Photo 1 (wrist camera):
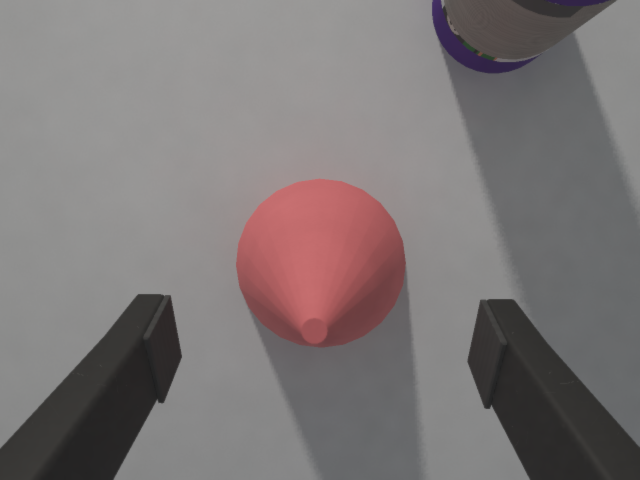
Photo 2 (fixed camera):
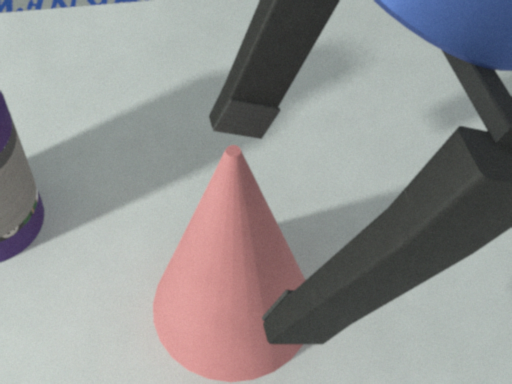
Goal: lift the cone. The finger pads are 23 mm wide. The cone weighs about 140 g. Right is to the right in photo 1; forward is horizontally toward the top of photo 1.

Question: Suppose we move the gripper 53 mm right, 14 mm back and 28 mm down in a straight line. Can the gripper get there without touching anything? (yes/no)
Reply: no
